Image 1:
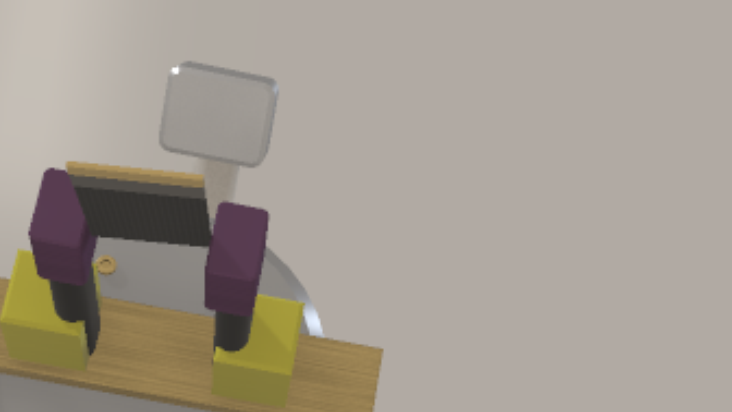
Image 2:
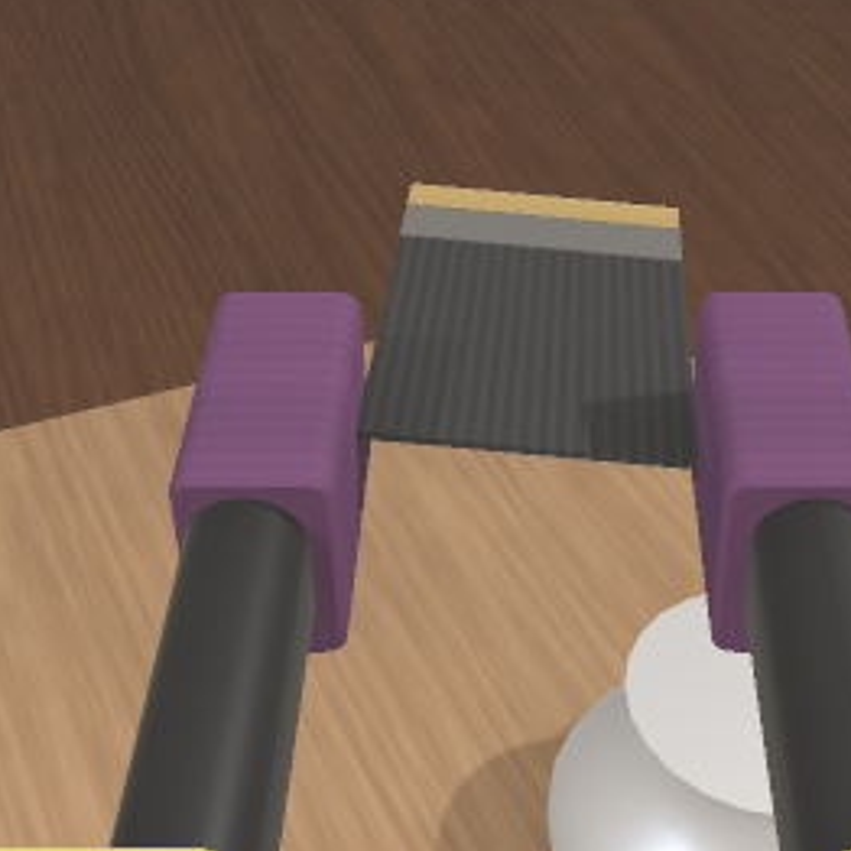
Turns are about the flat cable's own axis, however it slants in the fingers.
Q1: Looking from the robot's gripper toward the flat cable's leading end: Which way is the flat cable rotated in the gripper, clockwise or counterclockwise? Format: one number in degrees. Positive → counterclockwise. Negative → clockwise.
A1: -5
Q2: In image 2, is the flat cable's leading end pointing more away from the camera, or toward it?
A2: Away
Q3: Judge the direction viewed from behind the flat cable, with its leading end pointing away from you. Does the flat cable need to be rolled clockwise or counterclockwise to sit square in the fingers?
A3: Counterclockwise
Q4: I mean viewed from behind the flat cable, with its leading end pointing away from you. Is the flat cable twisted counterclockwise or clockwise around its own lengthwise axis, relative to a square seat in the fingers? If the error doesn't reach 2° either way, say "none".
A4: Clockwise
